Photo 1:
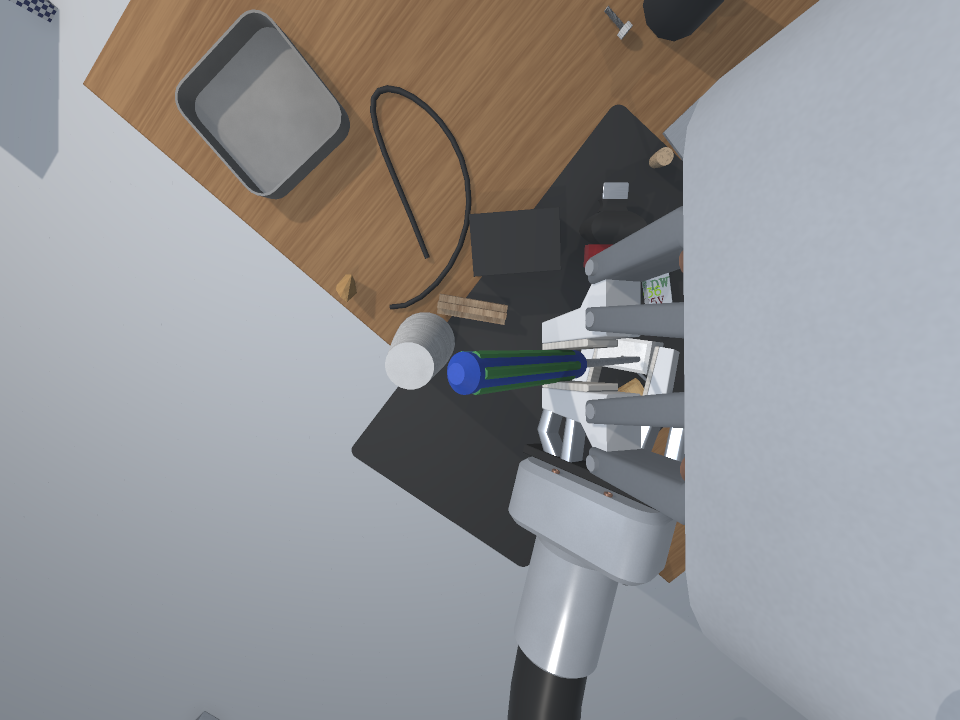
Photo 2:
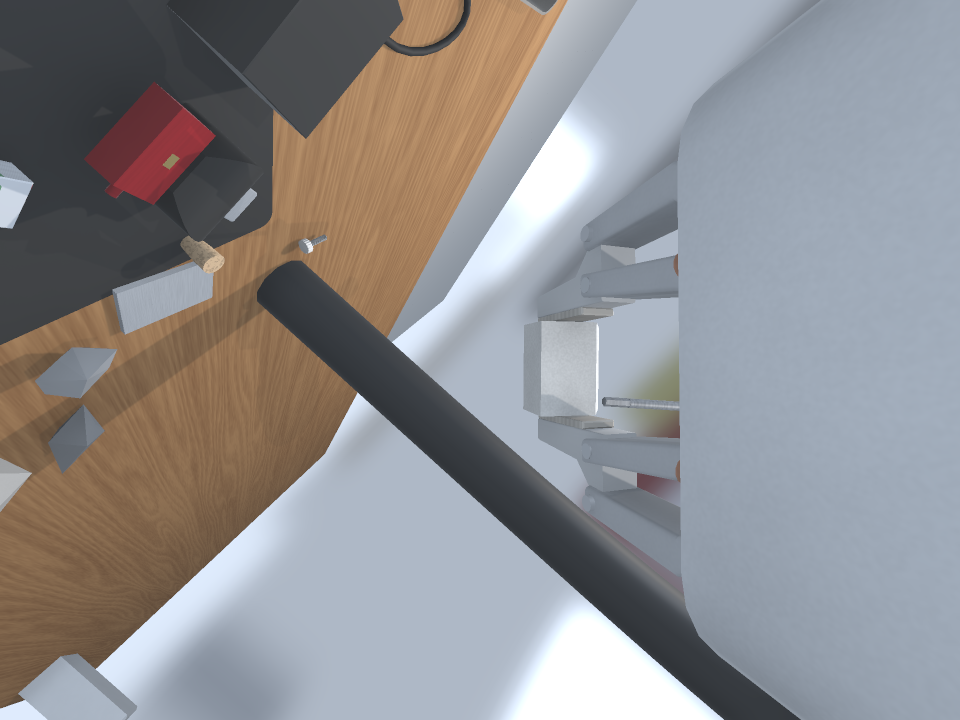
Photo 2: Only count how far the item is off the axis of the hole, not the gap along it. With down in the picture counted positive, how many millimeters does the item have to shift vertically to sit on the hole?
-10.4 mm

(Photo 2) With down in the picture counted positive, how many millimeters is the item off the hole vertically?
10.4 mm

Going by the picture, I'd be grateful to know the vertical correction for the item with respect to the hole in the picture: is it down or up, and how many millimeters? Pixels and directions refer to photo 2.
Up, 10.4 mm

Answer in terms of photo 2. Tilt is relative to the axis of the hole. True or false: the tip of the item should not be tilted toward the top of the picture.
True

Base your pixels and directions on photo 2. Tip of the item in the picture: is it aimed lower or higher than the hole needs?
higher

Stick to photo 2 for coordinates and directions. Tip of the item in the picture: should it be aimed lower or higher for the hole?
lower

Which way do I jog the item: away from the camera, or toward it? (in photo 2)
toward

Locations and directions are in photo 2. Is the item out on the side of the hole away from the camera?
Yes

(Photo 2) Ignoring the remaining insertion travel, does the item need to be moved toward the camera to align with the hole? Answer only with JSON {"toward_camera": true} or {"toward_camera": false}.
{"toward_camera": true}
